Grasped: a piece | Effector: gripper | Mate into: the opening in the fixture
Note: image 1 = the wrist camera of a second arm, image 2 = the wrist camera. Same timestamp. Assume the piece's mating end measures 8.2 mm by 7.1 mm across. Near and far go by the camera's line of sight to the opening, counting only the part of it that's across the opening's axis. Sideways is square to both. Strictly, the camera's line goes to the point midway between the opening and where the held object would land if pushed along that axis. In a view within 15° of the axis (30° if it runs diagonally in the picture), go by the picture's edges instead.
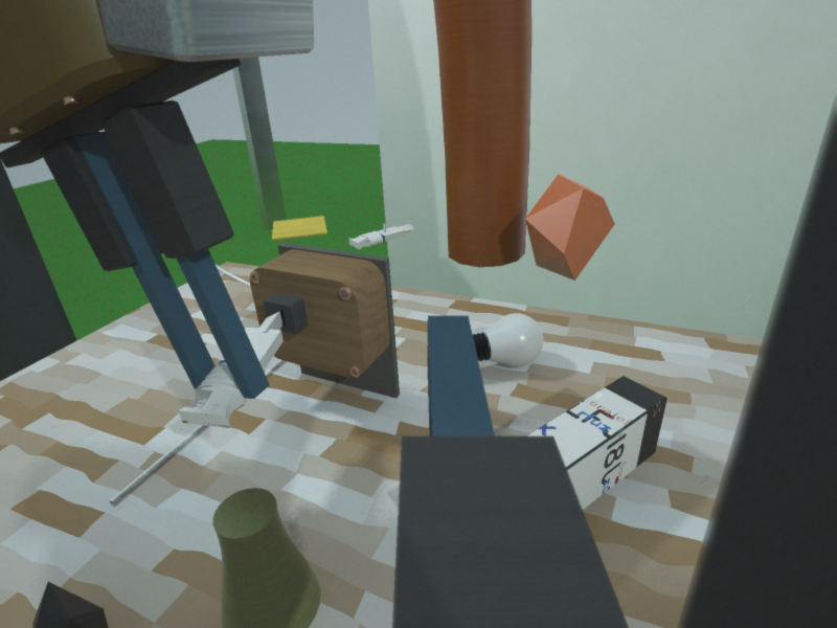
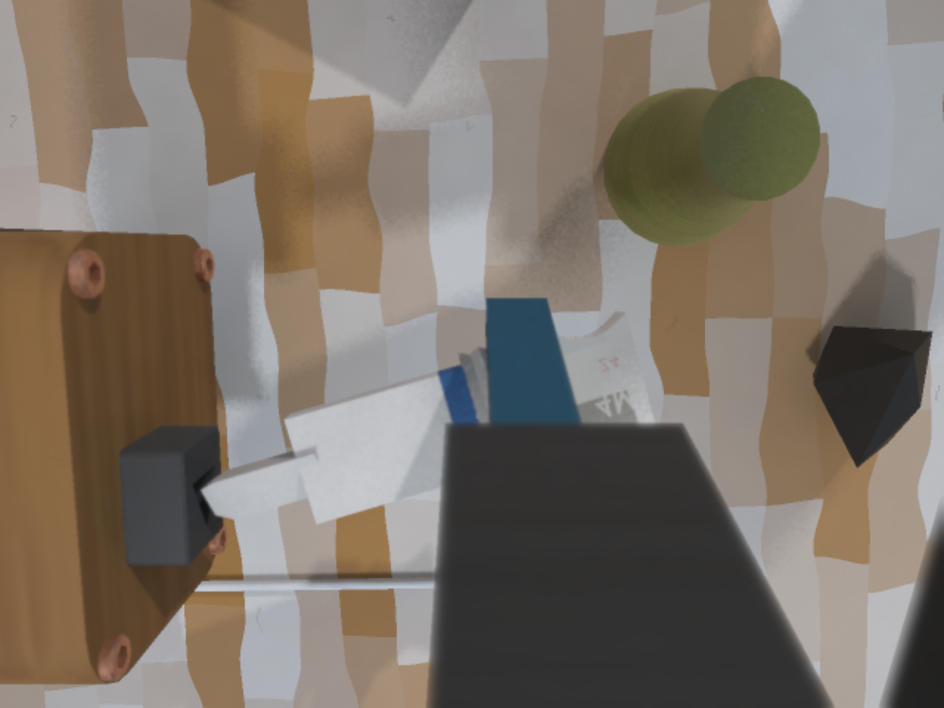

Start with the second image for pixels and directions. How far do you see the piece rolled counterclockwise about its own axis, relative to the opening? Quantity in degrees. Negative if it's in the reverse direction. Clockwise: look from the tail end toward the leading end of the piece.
-3

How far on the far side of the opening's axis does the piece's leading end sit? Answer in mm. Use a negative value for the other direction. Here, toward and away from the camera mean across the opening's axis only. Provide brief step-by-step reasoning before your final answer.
The second image: leading end at x=209, y=495, opening at x=205, y=492
The first image: leading end at x=277, y=316, opening at x=279, y=317
Let g be the gap along the axis, d the offset away from the second image's camera, and s the offset downward in the second image
s ≈ 0.5 mm
In the second image it looks 0.6 mm out along the axis: 0.94 g + 0.33 d = 0.6
In the first image it looks -1.2 mm across the axis (down is positive): 0.58 d - 0.82 s = -1.2
Solving: g = 1.1 mm, d = -1.4 mm
=> -1.4

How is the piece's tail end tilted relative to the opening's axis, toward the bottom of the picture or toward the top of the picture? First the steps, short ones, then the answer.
Leading end at x=209, y=495
50 mm back along its center line: x=522, y=403
If it were straight, that would be at x=537, y=495
The difference has a component of 91.7 px toward the top of the picture
At about 6.53 px/mm, that's 91.7 / 6.53 = 14.0 mm
Its tail end leans asin(14.0 / 50) = 16° that way, so its leading end points toward the bottom of the picture
=> up

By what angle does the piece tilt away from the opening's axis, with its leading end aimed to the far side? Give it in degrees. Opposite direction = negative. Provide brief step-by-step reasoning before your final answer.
If it were straight, the piece would be seen about 71° from end-on
It's seen about 72° from end-on
Its tail end leans 72 - 71 = 1° to the far side, so its leading end points to the near side
=> -1
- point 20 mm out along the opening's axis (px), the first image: x=251, y=337
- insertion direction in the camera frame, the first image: [0.43, -0.44, 0.78]
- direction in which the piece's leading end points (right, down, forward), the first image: [0.17, -0.55, 0.82]
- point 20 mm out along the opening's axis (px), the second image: x=334, y=492
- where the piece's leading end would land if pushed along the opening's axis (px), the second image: x=201, y=495
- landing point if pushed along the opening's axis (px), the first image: x=279, y=314
